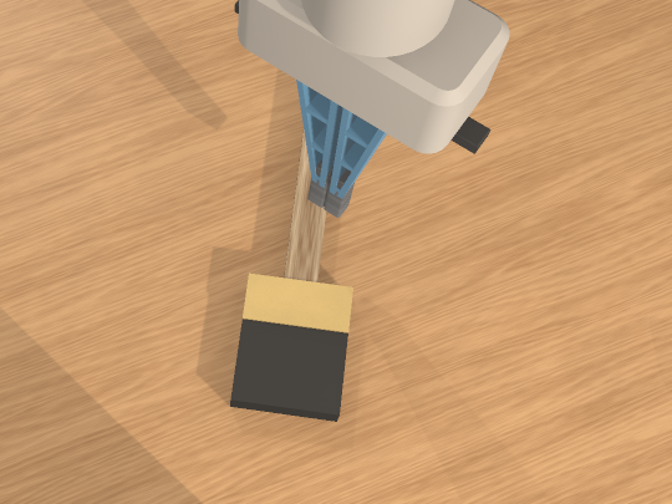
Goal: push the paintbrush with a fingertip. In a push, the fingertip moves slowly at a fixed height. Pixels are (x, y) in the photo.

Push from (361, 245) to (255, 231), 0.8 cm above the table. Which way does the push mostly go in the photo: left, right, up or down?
left

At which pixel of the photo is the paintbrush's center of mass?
(300, 280)

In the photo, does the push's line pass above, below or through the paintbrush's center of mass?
Above it

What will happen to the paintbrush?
It slides, and turns counterclockwise by about 30° (seen from above).
